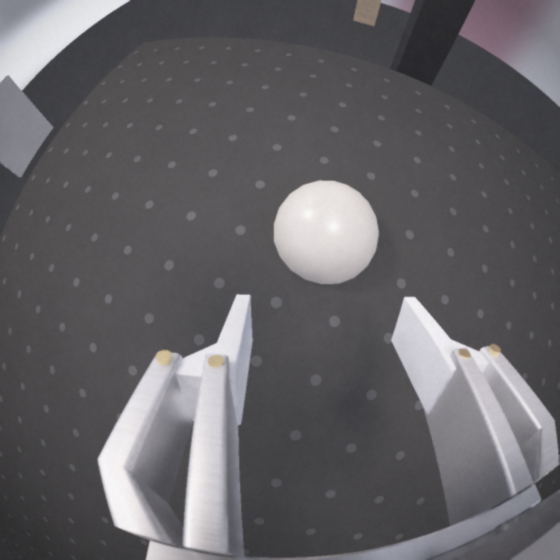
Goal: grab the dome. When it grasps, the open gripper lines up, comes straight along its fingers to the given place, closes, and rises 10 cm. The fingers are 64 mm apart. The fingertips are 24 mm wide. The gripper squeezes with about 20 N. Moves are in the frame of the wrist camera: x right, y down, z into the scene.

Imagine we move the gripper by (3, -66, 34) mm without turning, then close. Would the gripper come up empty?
Yes.

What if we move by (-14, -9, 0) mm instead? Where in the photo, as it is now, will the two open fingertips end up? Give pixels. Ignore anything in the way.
(217, 298) and (368, 301)

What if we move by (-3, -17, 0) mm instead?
(242, 278) and (391, 281)
